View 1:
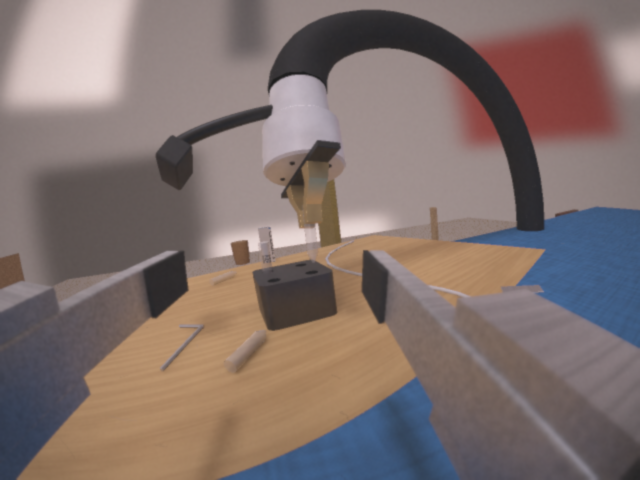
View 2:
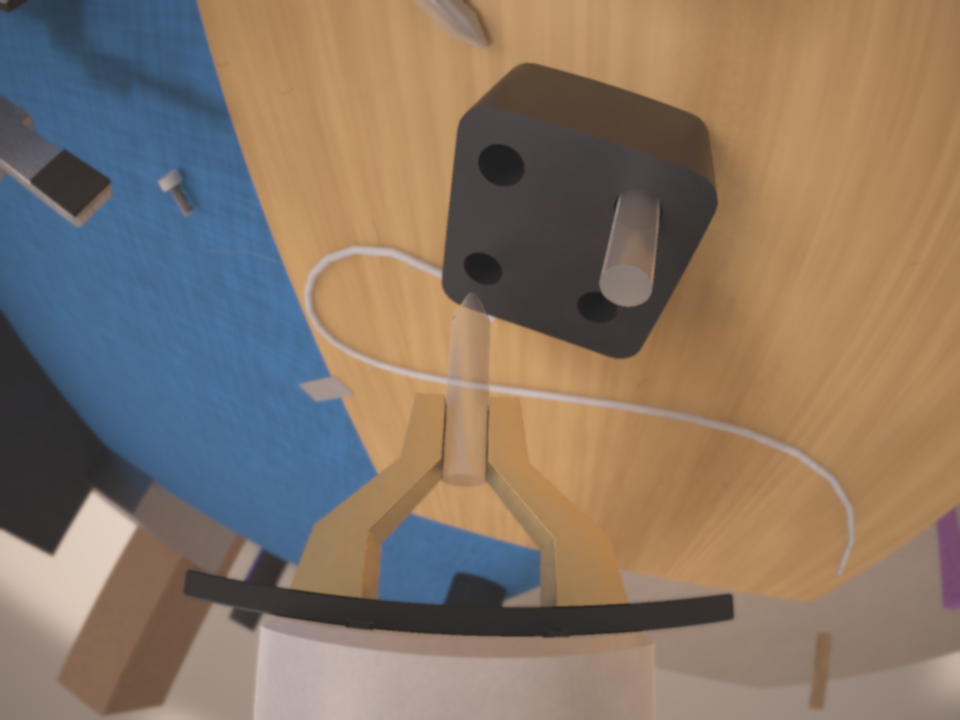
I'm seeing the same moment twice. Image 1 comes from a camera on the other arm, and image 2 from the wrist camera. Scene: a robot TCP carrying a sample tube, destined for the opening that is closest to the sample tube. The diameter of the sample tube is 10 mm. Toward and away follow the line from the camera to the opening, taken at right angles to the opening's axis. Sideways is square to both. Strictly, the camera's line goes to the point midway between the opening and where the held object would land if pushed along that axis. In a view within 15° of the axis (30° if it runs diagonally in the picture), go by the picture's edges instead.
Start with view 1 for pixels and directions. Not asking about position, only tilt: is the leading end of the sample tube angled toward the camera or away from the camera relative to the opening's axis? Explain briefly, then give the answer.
If it were straight, the sample tube would be seen about 76° from end-on
It's seen about 96° from end-on
Its back end leans 96 - 76 = 20° away from the camera, so its leading end points toward the camera
So: Toward
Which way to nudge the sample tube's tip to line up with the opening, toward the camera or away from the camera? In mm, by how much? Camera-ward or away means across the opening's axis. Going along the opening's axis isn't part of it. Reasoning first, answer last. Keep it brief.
View 1: leading end at (313, 262), opening at (311, 272)
View 2: leading end at (472, 295), opening at (482, 268)
Let g be the gap along the axis, d the offset away from view 1's camera, and s the offset to the right in view 1
s ≈ 2.9 mm
In view 1 it looks 8.0 mm out along the axis: 0.96 g + 0.27 d = 8.0
In view 2 it looks 0.8 mm across the axis (right is positive): 1.0 d - 0.06 s = 0.8
Solving: g = 8.1 mm, d = 1.0 mm
So: Toward, 1.0 mm
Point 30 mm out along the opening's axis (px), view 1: (307, 238)
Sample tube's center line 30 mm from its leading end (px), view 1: (310, 229)
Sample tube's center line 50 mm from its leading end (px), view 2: (464, 474)
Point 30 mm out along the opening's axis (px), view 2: (442, 345)
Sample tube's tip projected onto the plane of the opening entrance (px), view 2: (481, 277)
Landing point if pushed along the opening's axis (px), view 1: (314, 271)
